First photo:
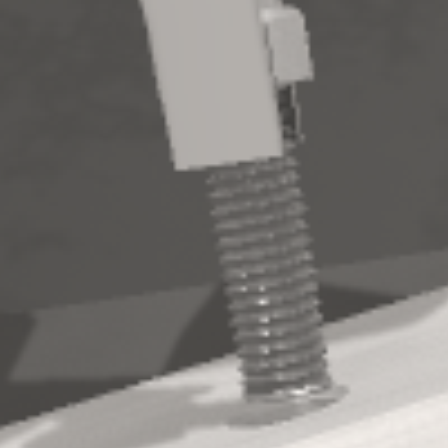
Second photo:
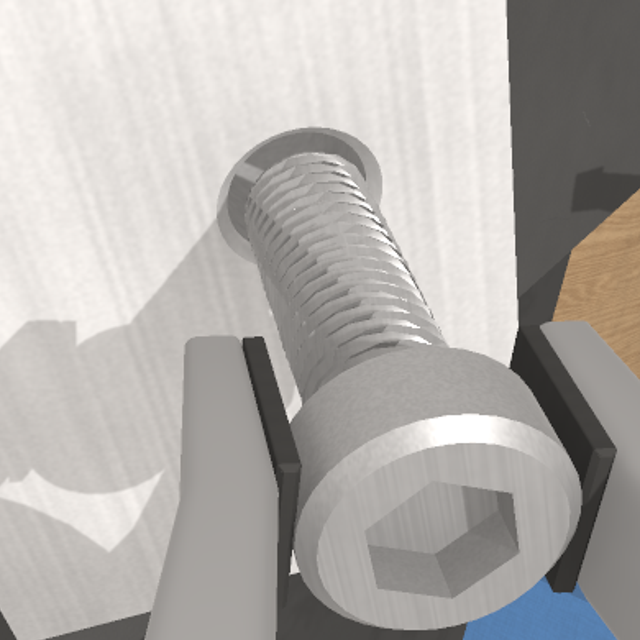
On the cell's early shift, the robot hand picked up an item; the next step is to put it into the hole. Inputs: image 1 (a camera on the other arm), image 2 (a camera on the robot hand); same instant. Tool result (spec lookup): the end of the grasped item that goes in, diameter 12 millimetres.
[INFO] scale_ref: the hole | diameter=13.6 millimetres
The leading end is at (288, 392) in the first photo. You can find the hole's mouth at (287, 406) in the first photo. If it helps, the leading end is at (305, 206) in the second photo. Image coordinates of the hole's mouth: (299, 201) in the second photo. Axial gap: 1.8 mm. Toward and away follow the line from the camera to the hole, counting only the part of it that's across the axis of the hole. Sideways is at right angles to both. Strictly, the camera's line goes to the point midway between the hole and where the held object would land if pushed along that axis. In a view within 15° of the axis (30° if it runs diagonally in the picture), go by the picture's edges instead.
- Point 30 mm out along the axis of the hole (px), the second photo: (388, 420)
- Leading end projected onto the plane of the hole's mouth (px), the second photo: (300, 195)
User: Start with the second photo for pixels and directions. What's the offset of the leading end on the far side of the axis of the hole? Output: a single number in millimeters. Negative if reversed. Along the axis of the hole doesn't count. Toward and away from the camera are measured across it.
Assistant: -0.6
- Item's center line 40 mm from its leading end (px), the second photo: (418, 483)
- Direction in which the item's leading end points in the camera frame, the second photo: [-0.08, -0.59, 0.80]
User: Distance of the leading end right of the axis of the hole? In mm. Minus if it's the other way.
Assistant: 0.3
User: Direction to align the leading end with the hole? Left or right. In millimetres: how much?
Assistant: Left, 0.3 mm
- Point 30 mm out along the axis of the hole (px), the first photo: (216, 172)
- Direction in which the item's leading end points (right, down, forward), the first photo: [0.13, 0.94, 0.31]
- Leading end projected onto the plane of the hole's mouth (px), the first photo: (292, 405)
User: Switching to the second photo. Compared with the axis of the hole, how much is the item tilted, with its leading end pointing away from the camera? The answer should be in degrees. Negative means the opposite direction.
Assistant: 7.6
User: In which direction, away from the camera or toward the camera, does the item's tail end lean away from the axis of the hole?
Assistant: Toward
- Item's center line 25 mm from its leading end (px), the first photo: (254, 191)
